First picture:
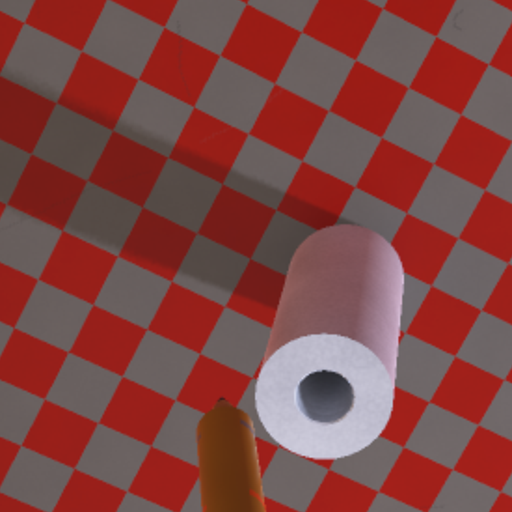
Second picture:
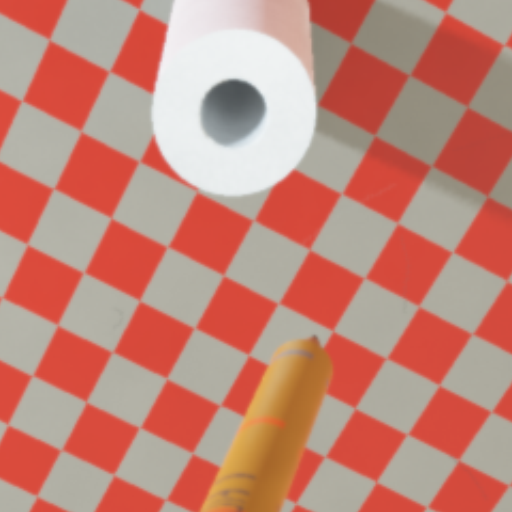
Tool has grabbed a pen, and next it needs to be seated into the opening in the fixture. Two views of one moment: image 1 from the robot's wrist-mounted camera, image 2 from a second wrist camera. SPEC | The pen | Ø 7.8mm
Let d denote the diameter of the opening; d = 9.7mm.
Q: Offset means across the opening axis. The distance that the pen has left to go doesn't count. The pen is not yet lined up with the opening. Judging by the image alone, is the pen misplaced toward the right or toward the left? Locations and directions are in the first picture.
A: Toward the left

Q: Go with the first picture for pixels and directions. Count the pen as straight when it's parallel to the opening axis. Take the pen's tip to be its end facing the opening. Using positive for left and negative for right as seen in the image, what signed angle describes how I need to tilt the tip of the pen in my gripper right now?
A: -10°

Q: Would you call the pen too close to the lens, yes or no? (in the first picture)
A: Yes

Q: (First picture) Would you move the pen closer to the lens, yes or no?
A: No

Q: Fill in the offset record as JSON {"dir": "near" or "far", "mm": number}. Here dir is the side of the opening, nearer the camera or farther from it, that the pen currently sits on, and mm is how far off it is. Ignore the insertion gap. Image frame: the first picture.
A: {"dir": "near", "mm": 14.3}
